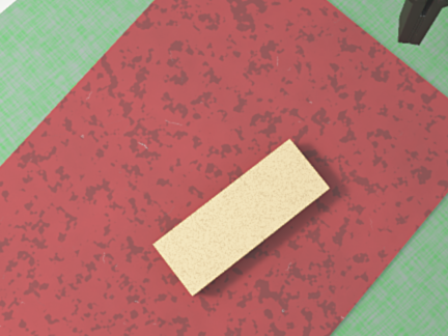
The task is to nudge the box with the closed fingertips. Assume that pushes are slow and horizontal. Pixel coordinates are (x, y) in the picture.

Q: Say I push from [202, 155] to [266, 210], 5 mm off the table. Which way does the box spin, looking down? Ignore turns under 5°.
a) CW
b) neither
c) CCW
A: a
